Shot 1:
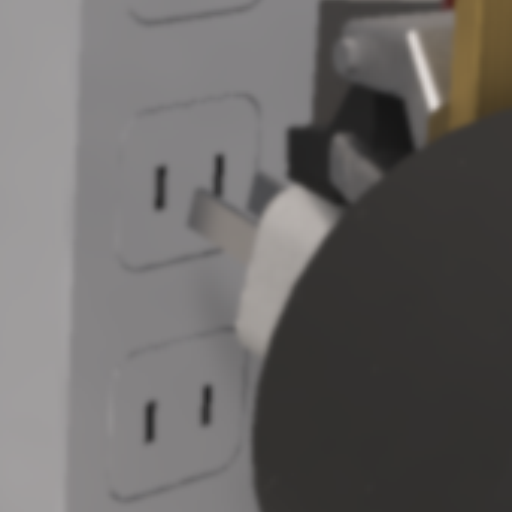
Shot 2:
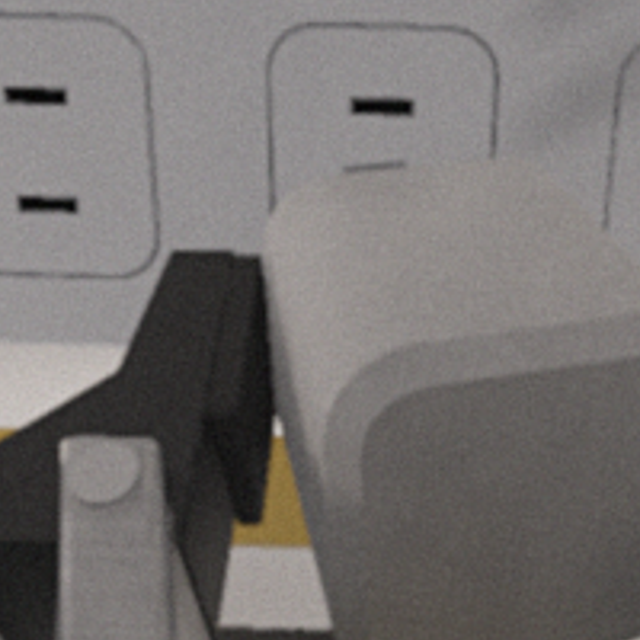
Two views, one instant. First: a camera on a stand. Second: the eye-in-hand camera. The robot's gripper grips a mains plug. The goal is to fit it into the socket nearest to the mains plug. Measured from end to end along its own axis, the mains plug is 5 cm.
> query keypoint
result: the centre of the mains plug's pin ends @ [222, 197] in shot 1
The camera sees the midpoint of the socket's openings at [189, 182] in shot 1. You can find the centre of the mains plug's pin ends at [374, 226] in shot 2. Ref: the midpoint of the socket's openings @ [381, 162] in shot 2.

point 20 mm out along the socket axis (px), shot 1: [288, 208]
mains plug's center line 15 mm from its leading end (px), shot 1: [294, 243]
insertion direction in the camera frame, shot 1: [-0.64, -0.27, 0.72]
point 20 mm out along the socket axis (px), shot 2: [371, 236]
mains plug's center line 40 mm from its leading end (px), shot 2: [491, 440]
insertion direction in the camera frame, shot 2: [0.02, -0.40, 0.92]
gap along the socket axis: 10.1 mm
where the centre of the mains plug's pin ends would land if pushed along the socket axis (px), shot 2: [379, 190]
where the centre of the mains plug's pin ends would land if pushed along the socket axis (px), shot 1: [174, 184]

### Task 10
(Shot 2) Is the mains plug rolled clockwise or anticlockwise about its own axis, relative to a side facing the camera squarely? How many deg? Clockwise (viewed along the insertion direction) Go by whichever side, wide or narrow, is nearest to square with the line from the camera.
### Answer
clockwise, 25 deg

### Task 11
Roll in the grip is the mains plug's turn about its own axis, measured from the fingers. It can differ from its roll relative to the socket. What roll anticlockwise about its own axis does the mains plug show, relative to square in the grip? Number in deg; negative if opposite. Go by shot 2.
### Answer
0

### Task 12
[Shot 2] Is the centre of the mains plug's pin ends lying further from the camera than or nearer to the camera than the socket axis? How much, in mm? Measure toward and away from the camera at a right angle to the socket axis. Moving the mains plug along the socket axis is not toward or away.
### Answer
further, 3.4 mm

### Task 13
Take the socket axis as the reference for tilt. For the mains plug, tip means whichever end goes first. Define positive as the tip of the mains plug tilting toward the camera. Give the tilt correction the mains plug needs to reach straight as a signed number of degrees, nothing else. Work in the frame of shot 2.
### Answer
2

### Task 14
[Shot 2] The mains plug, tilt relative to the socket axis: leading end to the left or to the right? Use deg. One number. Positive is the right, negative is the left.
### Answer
-15

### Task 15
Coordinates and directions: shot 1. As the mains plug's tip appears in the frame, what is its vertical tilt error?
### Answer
Tip tilted up

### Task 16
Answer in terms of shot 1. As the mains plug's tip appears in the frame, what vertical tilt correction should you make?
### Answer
Tip tilted down
